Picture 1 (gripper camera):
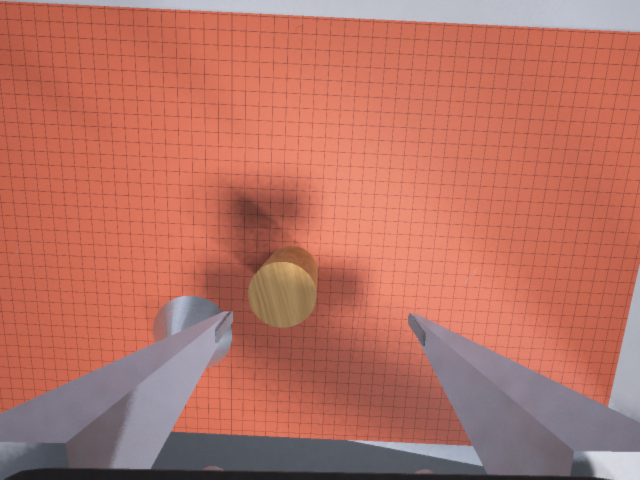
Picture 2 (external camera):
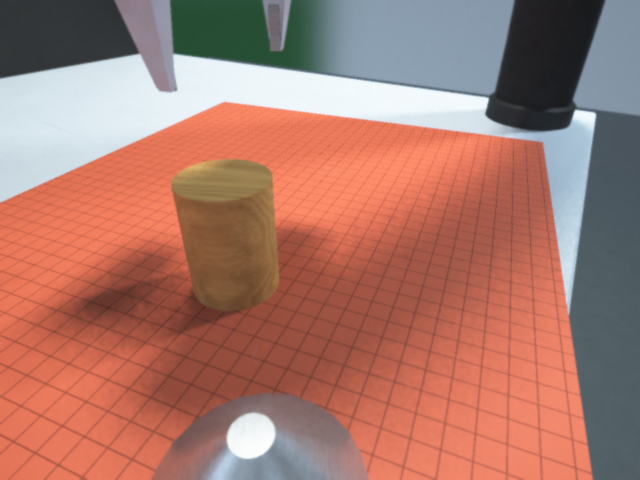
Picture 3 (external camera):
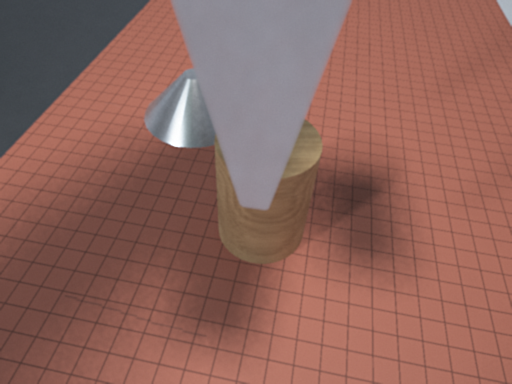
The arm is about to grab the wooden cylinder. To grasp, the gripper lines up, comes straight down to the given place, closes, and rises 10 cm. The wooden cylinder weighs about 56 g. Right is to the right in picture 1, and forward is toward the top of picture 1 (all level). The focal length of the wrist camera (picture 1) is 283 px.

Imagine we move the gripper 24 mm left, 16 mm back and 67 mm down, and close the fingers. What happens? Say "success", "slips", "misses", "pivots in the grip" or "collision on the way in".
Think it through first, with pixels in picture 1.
Open fingertips: [230, 299] and [347, 300]
Their height above the table: 35 mm
Way in: clear.
The fingers overlap it by 25 mm from their tips.
Width at the pads: 40 mm
Once gripped, the pads press on it about 20° from head-on.
Weight: about 56 g
Center of mass: [287, 281], 12 mm horizontally from the middle of where it's gripped
The pads can hold that.
Answer: success
